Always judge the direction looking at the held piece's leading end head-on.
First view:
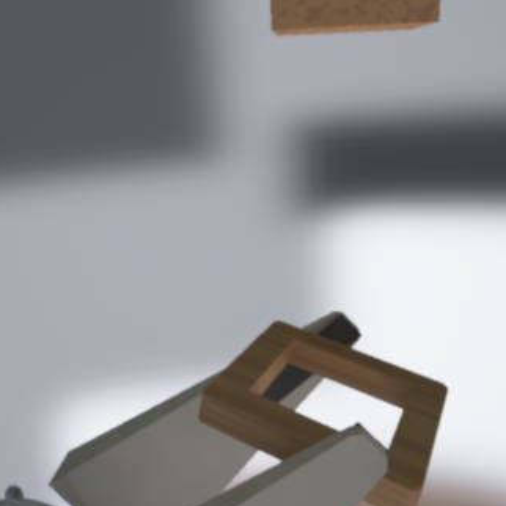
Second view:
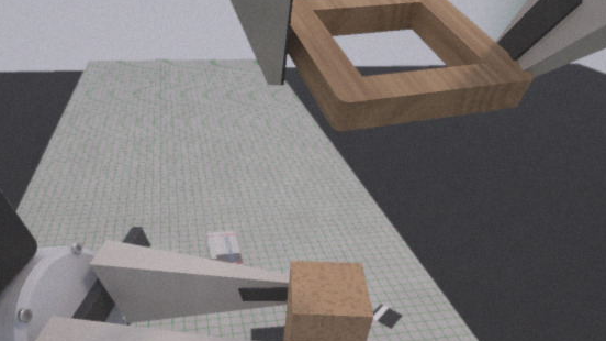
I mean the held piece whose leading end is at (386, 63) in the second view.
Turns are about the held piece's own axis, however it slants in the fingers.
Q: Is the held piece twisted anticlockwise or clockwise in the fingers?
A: clockwise

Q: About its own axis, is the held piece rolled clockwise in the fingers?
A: yes
